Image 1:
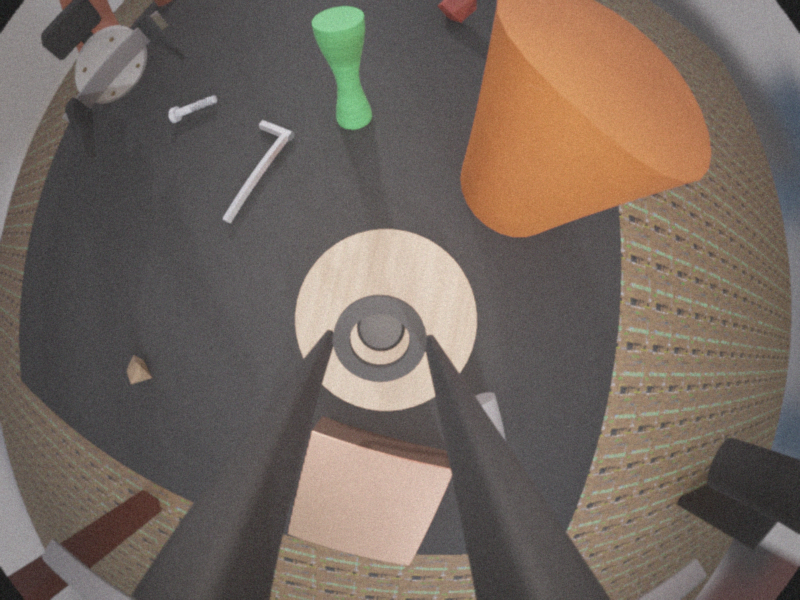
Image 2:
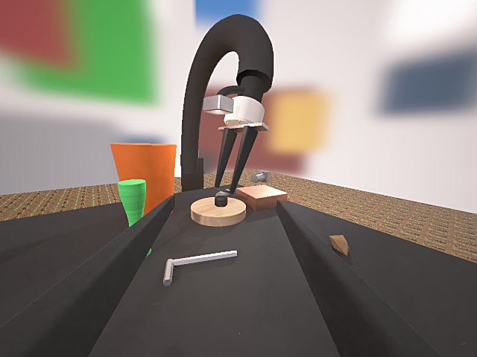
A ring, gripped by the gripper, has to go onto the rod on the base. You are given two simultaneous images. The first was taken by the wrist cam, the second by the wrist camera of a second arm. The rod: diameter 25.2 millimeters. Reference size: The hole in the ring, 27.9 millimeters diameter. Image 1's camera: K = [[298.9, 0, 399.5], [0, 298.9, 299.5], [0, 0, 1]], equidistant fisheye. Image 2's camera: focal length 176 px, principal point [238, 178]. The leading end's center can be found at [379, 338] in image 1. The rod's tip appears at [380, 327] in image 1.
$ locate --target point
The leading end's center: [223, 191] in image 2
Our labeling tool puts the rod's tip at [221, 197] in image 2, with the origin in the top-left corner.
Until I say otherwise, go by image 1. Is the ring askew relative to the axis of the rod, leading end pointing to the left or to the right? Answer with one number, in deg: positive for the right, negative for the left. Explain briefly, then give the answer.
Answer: Leading end at [379, 338]
10 mm back along its center line: [379, 348]
If it were straight, that would be at [378, 340]
The difference has a component of 0.4 px to the right
At about 2.26 px/mm, that's 0.4 / 2.26 = 0.2 mm
Its back end leans asin(0.2 / 10) = 1° that way, so its leading end points to the left
Final answer: -1

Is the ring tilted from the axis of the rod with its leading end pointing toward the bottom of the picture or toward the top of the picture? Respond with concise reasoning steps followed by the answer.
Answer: Leading end at [379, 338]
10 mm back along its center line: [379, 348]
If it were straight, that would be at [378, 340]
The difference has a component of 8.1 px toward the bottom of the picture
At about 2.25 px/mm, that's 8.1 / 2.25 = 3.6 mm
Its back end leans asin(3.6 / 10) = 21° that way, so its leading end points toward the top of the picture
Final answer: up

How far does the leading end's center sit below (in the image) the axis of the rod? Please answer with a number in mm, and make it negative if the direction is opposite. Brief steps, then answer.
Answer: Leading end at [379, 338], rod at [380, 327]
Gap along the axis ≈ 10.3 mm
Pushed straight on, it lands at [380, 337]
Its miss has a component of 9.8 px toward the bottom of the picture
Scale that way ≈ 1.96 px/mm
Offset = 9.8 / 1.96 = 5.0 mm
Final answer: 5.0
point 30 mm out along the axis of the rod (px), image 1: [378, 329]
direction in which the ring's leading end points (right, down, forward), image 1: [-0.04, -0.30, 0.95]
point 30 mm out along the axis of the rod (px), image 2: [221, 182]
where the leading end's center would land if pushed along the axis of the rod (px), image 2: [223, 196]

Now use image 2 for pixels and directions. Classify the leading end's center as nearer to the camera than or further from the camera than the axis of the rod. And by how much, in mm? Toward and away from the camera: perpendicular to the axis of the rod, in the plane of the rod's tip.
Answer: 3.3 mm further

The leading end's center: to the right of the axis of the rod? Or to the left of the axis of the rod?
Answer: right

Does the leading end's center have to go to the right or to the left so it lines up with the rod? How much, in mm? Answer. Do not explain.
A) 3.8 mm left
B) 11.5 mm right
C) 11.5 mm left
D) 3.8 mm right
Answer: A
